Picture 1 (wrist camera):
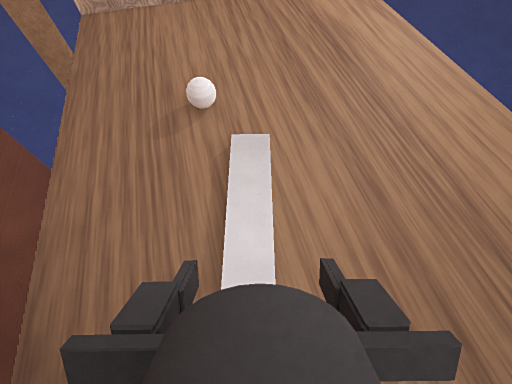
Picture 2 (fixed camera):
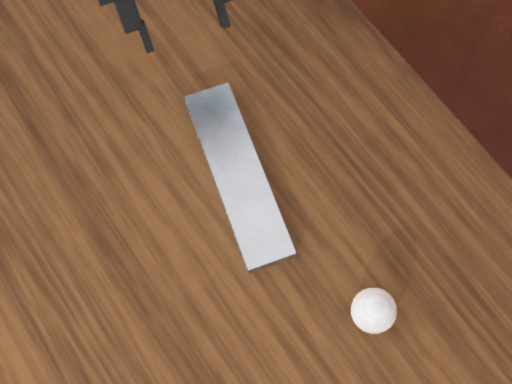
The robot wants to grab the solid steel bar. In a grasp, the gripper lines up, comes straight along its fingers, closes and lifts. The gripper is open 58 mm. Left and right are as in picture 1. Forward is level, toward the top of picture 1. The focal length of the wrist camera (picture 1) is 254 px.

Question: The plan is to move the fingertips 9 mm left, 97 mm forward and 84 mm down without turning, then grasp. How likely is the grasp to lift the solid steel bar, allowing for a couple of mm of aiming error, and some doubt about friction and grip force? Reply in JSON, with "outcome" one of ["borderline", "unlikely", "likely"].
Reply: {"outcome": "borderline"}

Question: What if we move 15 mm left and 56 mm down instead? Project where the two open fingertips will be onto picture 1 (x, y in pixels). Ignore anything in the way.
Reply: (193, 293) and (280, 292)

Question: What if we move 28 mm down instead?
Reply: (209, 284) and (310, 283)

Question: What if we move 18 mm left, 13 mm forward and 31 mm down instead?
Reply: (182, 264) and (276, 262)

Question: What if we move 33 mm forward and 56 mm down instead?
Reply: (219, 245) and (298, 244)

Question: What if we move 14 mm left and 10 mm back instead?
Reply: (164, 295) and (291, 294)

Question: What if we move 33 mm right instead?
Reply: (266, 272) and (388, 270)

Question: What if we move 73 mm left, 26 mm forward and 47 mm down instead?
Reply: (111, 251) and (194, 250)

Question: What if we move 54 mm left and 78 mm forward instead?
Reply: (128, 148) and (218, 147)
